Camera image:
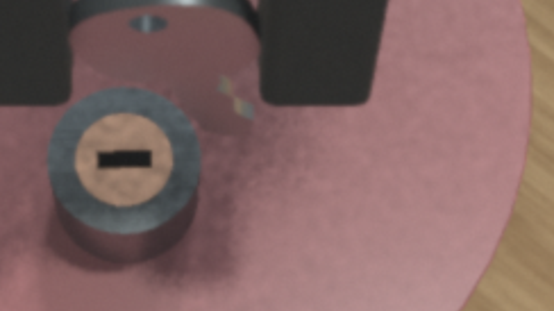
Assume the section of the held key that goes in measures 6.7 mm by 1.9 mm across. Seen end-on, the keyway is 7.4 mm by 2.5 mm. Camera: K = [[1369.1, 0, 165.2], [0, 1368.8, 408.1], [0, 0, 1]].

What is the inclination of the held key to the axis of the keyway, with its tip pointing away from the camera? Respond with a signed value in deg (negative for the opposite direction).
3
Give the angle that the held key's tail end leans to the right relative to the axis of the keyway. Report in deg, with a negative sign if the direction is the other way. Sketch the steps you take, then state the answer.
Tip at (236, 128)
30 mm back along its center line: (163, 30)
If it were straight, that would be at (252, 16)
The difference has a component of 88.2 px to the left
At about 9.75 px/mm, that's 88.2 / 9.75 = 9.0 mm
Its tail end leans asin(9.0 / 30) = 17° that way, so its tip points to the right
Answer: -17
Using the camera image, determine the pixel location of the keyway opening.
(124, 159)
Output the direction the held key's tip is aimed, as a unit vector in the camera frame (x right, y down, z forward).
[0.30, 0.14, 0.94]
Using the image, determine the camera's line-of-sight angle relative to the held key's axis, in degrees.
24°
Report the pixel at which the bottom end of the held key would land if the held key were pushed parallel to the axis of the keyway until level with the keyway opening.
(231, 160)
